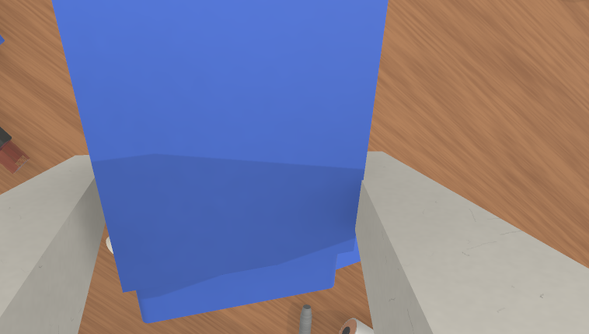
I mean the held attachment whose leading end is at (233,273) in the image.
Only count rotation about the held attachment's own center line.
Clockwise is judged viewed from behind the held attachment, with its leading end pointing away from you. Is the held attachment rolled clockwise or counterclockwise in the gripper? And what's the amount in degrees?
12 degrees counterclockwise
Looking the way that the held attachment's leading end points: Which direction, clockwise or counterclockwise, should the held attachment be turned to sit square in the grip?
Clockwise
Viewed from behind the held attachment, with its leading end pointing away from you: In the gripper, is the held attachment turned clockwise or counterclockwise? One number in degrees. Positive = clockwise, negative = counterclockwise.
-12
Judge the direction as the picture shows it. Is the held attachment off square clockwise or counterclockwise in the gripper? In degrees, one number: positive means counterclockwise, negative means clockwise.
12
